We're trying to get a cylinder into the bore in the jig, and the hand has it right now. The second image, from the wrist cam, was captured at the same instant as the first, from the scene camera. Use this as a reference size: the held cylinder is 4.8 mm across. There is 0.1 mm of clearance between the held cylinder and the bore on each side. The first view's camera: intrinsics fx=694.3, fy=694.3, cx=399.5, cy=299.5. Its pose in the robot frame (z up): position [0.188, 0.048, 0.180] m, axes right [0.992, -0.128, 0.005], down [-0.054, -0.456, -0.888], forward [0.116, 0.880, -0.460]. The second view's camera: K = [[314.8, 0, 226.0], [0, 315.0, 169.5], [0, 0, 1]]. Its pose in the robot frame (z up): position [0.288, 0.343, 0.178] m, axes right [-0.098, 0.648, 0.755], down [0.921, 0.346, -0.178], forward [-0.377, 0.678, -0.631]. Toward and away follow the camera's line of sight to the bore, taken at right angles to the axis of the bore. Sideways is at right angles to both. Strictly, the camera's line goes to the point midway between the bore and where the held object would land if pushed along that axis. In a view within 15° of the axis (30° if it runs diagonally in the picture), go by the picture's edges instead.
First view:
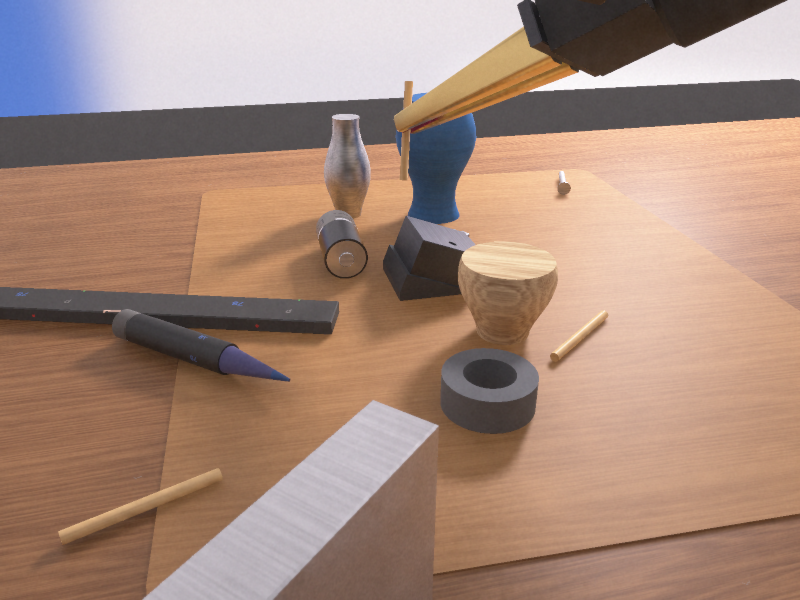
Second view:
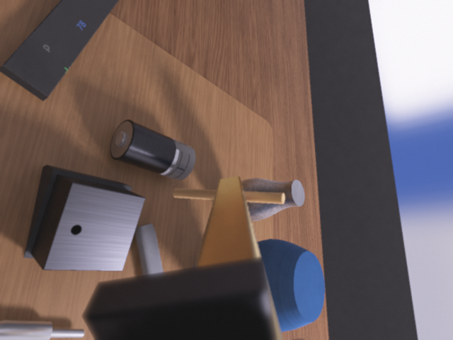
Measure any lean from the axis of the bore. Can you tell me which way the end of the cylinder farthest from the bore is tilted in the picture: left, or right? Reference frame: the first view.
Left
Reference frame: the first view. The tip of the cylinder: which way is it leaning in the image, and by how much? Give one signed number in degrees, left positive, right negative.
-18°
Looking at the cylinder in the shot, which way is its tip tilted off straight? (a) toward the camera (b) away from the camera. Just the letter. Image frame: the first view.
a
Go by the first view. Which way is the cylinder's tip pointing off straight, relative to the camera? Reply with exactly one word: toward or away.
toward
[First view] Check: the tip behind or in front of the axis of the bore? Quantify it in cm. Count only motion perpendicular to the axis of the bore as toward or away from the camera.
behind, 2.07 cm
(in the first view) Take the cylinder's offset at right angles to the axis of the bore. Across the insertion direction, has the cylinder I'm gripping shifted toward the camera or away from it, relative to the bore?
It has shifted away from the camera.
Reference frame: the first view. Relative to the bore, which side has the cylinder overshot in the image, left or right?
Left
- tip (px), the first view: (403, 180)
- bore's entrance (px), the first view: (452, 243)
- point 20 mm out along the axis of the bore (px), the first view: (466, 211)
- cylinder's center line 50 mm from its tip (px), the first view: (408, 92)
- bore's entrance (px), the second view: (76, 229)
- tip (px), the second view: (175, 192)
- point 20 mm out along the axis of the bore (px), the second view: (93, 244)
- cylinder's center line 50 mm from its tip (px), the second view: (270, 197)
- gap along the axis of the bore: 1.90 cm
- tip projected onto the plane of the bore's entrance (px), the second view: (155, 185)
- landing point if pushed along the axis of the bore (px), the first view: (392, 209)
